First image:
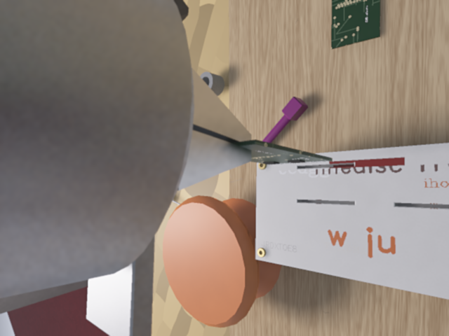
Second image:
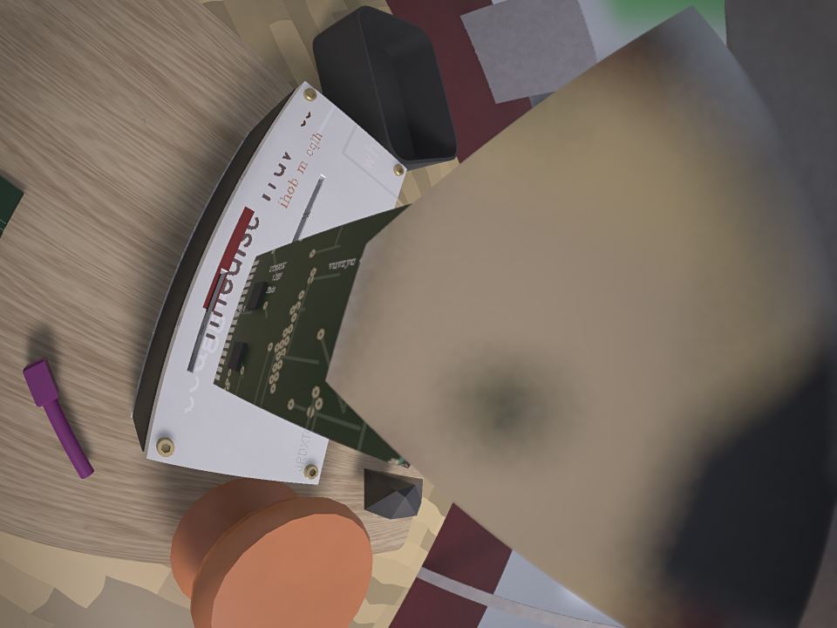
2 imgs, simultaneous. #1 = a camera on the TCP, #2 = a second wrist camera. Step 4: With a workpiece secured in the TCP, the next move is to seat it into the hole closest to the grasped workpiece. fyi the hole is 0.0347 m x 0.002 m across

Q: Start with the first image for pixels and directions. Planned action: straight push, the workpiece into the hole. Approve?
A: Yes. It's lined up and straight, so guide it straight in.

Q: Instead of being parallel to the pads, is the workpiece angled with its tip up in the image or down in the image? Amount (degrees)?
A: 0 degrees
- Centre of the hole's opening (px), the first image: (323, 166)
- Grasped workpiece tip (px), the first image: (299, 161)
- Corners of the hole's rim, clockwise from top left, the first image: (297, 165), (354, 162), (354, 166), (297, 168)
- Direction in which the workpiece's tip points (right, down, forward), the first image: [0.67, 0.07, 0.74]
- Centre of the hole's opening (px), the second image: (206, 319)
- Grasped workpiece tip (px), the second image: (235, 319)
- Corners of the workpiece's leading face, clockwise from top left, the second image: (255, 256), (260, 258), (218, 385), (212, 383)
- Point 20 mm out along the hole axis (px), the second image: (223, 319)
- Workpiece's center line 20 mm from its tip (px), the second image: (268, 318)
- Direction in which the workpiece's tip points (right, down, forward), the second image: [-0.76, 0.00, 0.65]
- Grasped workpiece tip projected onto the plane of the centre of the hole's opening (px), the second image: (206, 319)
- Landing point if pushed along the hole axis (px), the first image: (323, 166)
